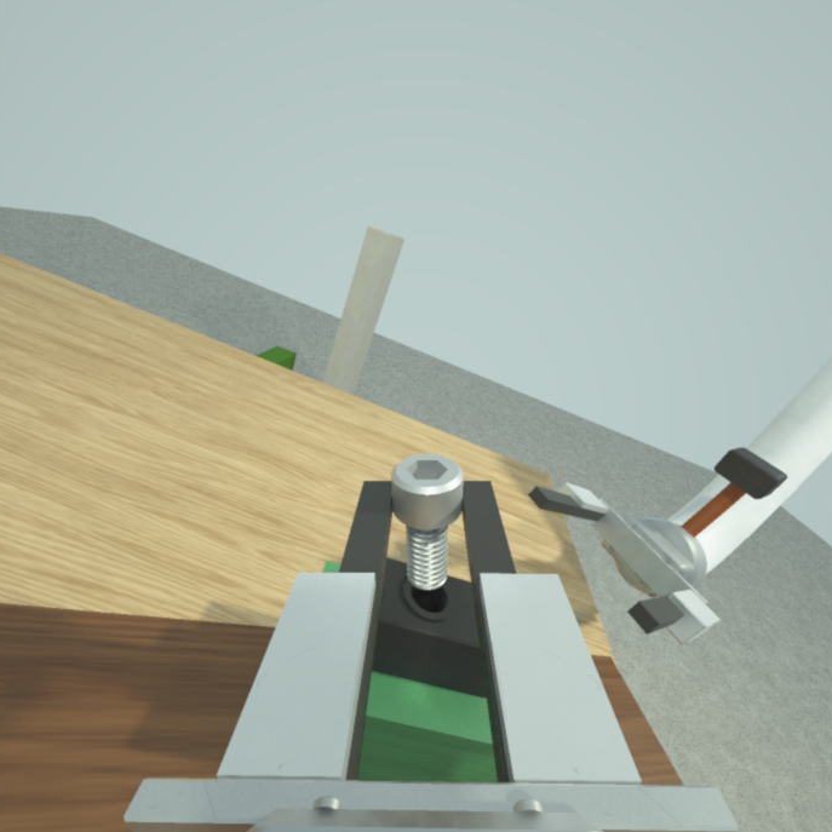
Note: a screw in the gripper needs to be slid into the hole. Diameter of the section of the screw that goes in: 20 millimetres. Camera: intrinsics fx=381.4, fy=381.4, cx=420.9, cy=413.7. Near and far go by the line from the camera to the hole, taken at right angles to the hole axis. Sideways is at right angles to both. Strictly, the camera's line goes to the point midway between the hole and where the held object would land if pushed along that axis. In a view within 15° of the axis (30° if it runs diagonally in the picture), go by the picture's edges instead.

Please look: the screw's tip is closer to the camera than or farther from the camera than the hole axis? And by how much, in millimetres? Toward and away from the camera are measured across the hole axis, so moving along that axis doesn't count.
Closer, 8.9 mm
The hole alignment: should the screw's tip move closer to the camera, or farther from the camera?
Farther
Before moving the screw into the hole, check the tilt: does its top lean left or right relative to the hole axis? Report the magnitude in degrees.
Left, 20 degrees
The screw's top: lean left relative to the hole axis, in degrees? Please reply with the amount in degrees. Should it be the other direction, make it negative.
20
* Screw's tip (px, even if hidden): x=427, y=574
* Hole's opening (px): x=429, y=594
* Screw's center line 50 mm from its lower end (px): x=427, y=488
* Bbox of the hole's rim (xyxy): [410, 577, 448, 612]
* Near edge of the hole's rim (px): x=422, y=608
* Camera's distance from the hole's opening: 22.2 cm
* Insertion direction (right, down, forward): [-0.36, 0.85, 0.39]
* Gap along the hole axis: 18.8 mm
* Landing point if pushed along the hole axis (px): x=413, y=600
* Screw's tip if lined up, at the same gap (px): x=442, y=569
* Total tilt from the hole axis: 21 degrees
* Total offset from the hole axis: 10.5 mm
